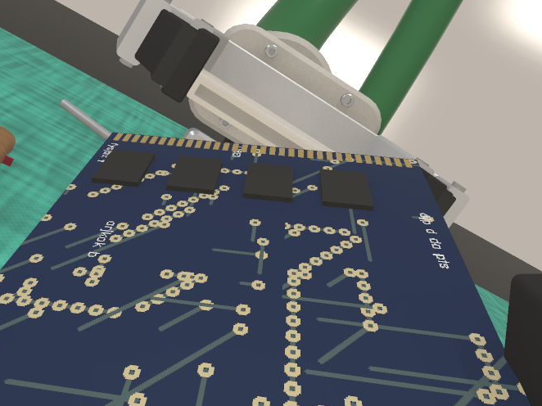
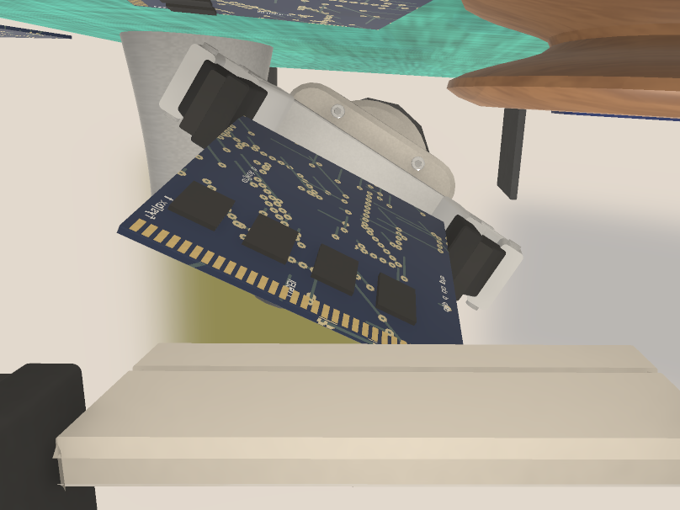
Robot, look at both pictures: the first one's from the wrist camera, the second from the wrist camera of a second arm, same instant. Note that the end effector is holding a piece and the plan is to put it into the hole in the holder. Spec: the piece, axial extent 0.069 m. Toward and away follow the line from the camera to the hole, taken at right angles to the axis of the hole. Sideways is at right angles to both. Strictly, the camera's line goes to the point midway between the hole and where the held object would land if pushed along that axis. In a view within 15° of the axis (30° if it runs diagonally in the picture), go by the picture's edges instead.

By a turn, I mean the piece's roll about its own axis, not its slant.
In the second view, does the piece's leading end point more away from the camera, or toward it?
Toward
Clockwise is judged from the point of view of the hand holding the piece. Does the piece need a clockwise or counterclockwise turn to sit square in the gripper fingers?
Counterclockwise
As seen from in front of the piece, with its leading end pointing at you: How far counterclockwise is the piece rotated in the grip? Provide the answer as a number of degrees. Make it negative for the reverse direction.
+1.8
